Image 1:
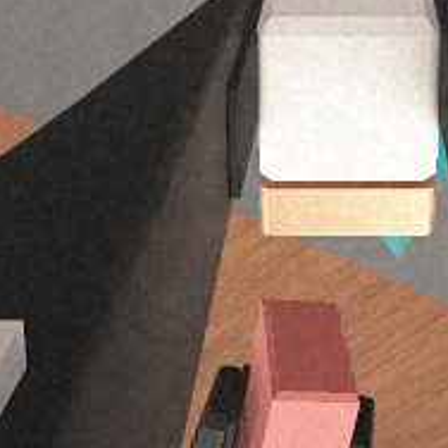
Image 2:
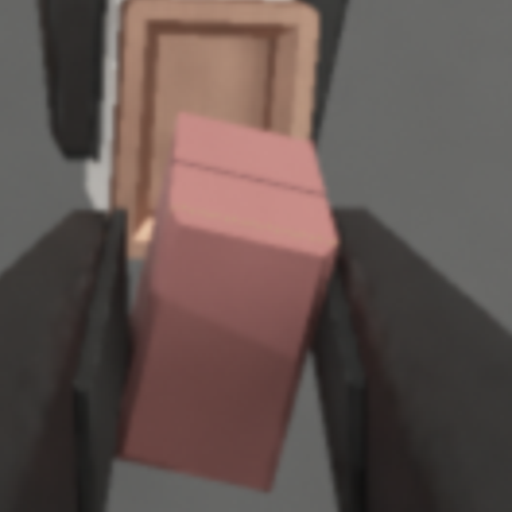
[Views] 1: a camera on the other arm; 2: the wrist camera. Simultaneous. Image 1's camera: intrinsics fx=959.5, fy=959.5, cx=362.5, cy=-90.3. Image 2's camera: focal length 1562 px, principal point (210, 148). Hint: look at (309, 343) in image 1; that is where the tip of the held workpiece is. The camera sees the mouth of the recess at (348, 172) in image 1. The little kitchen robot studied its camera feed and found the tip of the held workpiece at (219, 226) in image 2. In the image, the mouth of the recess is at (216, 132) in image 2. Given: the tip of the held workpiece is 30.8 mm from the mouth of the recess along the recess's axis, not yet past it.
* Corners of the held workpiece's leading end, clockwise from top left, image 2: (186, 120), (299, 146), (252, 329), (142, 305)
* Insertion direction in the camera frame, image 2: [-0.20, -0.23, 0.95]
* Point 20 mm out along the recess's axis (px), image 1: (347, 293)
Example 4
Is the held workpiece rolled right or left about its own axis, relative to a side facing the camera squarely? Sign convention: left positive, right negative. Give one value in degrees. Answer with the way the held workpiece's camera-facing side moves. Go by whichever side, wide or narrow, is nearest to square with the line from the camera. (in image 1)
-16
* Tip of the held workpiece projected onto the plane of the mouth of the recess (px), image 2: (165, 152)
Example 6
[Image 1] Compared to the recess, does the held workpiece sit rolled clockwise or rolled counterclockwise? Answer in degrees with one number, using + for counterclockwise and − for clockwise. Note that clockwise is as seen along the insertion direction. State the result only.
-9
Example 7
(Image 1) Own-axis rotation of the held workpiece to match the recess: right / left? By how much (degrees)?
9° left
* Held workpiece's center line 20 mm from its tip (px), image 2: (220, 295)
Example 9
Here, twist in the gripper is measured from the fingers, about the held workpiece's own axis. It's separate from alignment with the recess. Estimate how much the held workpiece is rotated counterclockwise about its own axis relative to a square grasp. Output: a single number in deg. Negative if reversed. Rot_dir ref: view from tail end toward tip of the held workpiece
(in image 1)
-14
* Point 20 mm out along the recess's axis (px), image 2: (254, 175)
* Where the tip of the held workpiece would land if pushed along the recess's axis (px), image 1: (308, 163)
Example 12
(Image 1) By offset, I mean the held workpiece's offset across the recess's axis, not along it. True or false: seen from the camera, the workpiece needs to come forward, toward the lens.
True
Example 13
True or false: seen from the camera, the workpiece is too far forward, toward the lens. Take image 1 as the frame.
False
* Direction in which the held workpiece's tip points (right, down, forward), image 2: [0.00, -0.24, 0.97]
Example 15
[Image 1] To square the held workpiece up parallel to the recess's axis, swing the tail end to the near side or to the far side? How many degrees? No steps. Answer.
1° to the near side
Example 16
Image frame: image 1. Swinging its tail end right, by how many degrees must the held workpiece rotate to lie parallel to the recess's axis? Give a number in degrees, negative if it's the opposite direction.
11
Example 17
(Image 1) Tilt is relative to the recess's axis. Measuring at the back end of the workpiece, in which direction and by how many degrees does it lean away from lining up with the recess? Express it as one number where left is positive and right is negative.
+11°
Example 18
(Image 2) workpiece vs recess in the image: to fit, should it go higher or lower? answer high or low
high
